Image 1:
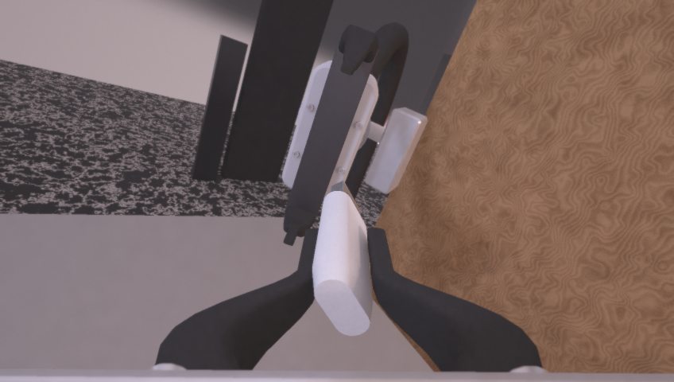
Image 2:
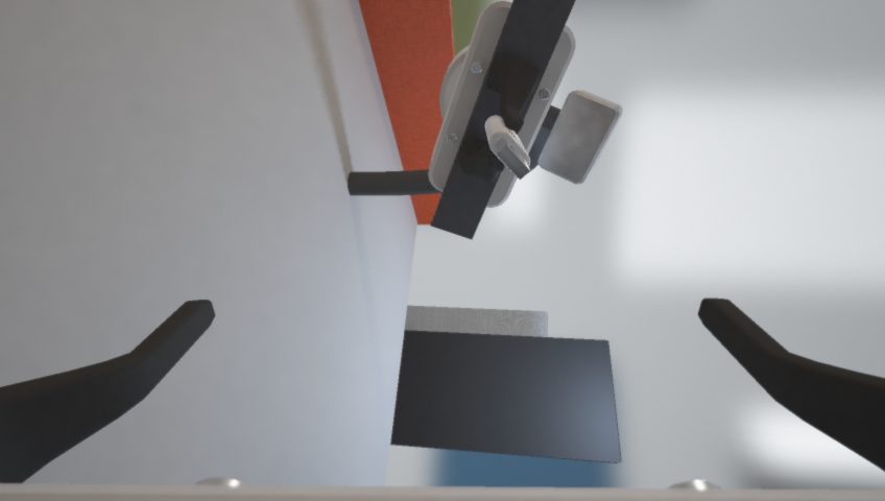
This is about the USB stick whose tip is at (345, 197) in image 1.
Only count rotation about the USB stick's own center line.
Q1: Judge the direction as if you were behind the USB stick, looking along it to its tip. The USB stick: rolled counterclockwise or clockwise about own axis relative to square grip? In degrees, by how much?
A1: 27 deg counterclockwise

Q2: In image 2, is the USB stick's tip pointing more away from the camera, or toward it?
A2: Toward

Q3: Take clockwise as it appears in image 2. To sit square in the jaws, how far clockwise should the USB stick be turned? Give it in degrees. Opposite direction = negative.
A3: -27

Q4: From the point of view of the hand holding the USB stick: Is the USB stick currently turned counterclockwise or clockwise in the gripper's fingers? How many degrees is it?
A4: 27 deg counterclockwise

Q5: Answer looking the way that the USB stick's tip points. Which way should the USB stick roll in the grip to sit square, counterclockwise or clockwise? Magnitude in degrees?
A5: 27 deg clockwise
